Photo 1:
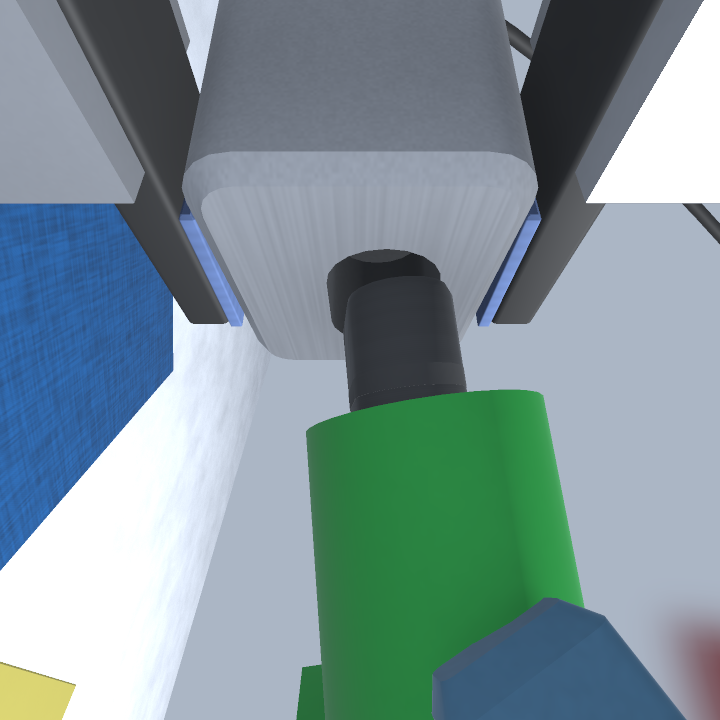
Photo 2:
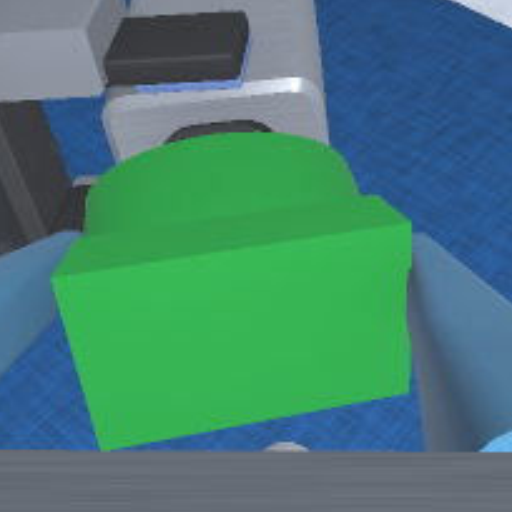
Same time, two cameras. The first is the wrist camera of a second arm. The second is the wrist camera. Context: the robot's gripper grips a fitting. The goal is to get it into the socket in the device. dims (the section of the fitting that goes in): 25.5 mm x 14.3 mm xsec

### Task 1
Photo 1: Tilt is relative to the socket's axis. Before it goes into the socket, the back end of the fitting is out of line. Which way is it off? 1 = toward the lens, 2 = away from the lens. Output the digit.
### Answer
2

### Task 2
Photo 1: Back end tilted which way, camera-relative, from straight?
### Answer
Away from the camera.

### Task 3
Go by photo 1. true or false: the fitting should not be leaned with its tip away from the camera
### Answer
false

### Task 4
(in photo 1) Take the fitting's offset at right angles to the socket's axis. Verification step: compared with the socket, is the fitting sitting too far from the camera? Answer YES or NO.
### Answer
NO

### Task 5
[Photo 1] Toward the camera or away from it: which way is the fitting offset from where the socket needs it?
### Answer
Toward

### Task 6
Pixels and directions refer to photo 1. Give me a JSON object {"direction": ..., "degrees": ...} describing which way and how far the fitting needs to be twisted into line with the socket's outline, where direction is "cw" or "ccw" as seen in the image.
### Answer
{"direction": "ccw", "degrees": 4}

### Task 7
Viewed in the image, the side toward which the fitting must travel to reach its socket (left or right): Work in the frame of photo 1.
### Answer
Left

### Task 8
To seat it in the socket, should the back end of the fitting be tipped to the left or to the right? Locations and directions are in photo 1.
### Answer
left

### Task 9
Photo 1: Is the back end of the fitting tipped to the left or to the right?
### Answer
right

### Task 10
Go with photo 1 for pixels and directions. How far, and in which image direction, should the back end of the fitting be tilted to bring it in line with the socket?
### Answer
5° to the left

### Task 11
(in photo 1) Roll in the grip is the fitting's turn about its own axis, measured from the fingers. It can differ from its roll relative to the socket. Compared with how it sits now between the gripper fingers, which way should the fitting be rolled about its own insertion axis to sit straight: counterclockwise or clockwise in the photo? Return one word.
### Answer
clockwise

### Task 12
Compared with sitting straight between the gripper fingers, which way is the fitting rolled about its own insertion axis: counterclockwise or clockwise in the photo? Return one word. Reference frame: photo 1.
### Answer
counterclockwise
